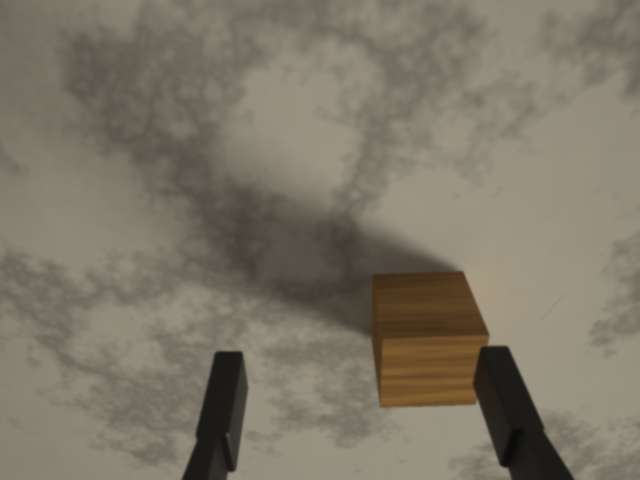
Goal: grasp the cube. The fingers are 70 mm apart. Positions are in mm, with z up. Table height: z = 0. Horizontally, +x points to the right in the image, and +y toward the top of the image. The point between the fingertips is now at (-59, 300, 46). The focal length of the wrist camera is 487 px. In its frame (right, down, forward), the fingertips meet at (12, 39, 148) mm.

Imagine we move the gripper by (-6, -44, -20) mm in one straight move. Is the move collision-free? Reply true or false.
false

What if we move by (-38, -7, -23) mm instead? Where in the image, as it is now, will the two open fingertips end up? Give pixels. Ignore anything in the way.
(147, 334) and (346, 330)

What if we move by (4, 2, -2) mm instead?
(259, 362) and (488, 357)
